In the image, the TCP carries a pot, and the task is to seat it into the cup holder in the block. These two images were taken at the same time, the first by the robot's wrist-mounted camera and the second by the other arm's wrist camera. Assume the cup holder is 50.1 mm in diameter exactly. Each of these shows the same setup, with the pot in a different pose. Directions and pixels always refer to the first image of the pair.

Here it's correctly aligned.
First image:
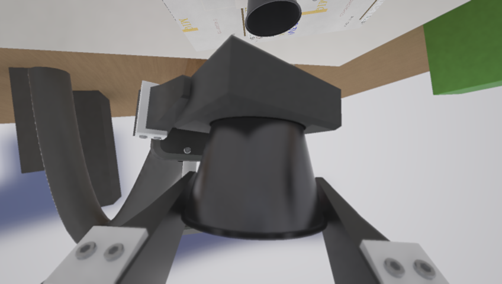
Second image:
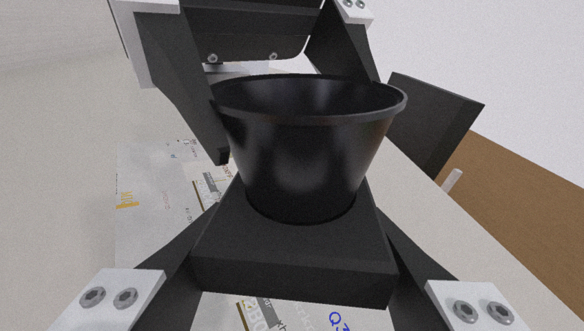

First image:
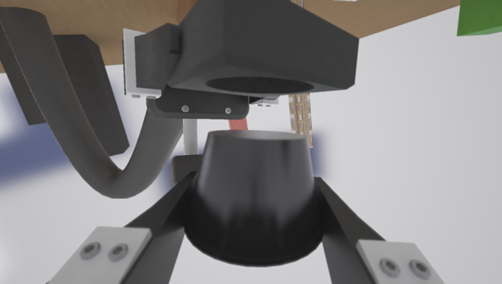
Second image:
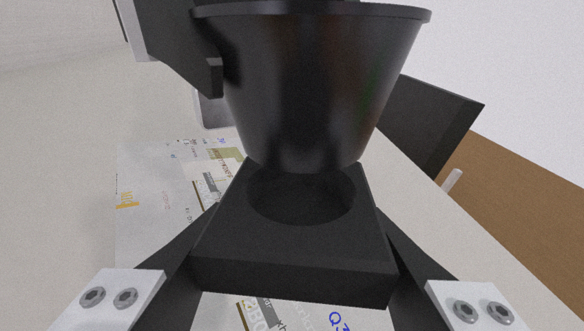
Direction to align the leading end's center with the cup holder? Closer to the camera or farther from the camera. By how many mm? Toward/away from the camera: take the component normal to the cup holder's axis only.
closer, 0.8 mm

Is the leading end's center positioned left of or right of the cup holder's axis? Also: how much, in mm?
0.0 mm

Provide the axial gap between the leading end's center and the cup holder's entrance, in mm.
22.0 mm
